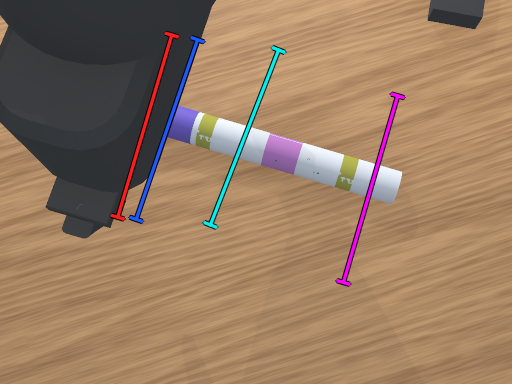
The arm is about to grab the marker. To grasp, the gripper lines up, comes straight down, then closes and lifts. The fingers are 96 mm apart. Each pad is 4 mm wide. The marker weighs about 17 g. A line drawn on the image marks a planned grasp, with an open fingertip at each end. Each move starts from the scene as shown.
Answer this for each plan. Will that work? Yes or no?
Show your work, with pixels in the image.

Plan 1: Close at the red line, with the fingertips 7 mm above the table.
Open fingertips: (117, 217) and (171, 35)
Way in: clear.
The fingers overlap it by 9 mm from their tips.
Width at the pads: 15 mm
Once gripped, the pads press on it head-on.
Weight: about 17 g
Center of mass: (254, 145), 54 mm horizontally from the middle of where it's gripped
The pads can hold that.
Answer: Yes

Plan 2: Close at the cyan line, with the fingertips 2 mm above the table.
Open fingertips: (210, 224) and (278, 49)
Way in: clear.
The fingers overlap it by 14 mm from their tips.
Width at the pads: 15 mm
Once gripped, the pads press on it head-on.
Weight: about 17 g
Center of mass: (254, 145), 7 mm horizontally from the middle of where it's gripped
The pads can hold that.
Answer: Yes
